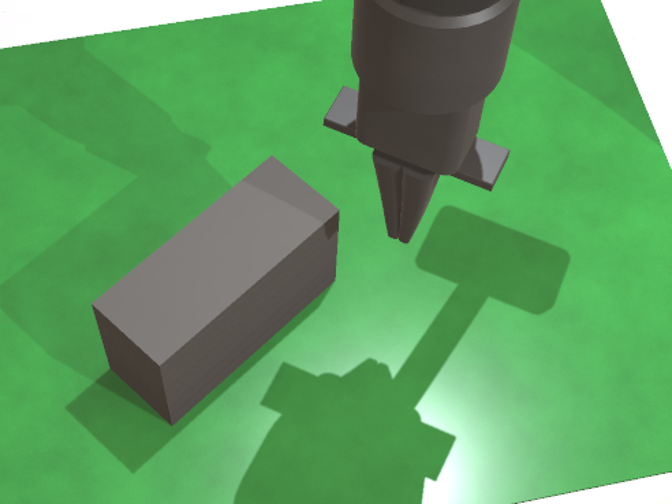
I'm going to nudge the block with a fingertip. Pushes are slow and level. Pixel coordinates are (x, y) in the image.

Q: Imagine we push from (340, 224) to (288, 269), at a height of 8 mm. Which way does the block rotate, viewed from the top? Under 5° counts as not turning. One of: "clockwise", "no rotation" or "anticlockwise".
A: no rotation
